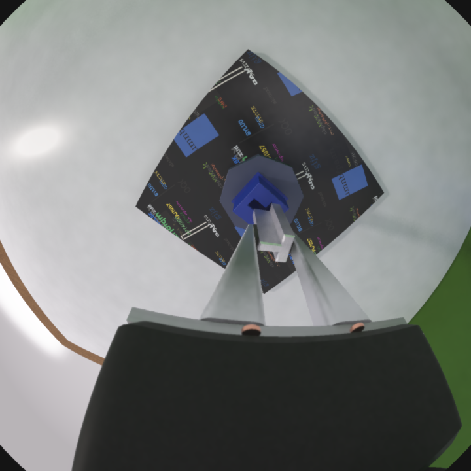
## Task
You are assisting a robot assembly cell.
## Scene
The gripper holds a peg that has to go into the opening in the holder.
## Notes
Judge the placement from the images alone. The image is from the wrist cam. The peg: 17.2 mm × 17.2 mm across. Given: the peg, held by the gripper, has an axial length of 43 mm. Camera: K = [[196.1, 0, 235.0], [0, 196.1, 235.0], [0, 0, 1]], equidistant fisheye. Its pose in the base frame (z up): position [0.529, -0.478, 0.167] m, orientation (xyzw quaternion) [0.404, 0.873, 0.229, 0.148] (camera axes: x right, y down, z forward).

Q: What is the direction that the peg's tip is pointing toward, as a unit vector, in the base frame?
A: [0.04, -0.04, -1.00]
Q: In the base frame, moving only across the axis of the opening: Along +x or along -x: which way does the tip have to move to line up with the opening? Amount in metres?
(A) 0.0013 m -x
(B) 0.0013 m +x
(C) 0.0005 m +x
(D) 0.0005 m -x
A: B
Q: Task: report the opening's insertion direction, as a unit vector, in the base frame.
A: [0.00, 0.00, -1.00]
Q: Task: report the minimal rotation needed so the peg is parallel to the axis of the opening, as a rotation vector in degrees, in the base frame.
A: [2, 3, 0]
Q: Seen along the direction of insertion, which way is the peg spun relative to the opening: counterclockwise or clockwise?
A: It's spun counterclockwise.
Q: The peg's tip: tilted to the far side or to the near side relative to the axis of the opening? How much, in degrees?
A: 0 degrees
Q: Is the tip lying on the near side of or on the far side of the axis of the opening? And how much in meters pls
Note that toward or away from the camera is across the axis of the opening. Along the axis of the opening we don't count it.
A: 0.0012 m to the far side
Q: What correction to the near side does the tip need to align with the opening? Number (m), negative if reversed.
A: 0.0012
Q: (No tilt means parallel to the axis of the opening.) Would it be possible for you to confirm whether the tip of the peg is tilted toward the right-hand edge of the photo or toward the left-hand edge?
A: It is tilted toward the left-hand edge.
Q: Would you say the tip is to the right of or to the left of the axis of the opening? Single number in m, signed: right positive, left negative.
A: 0.0027
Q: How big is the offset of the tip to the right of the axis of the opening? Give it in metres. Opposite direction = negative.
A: 0.0027
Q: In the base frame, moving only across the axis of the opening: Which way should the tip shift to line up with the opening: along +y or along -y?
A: -y
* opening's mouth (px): [260, 209]
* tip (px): [265, 213]
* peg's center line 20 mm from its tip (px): [269, 226]
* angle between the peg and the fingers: 0 degrees
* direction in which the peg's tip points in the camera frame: [0.01, -0.51, 0.86]
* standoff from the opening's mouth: 0.0041 m
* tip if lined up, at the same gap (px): [261, 212]
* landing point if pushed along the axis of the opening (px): [264, 210]
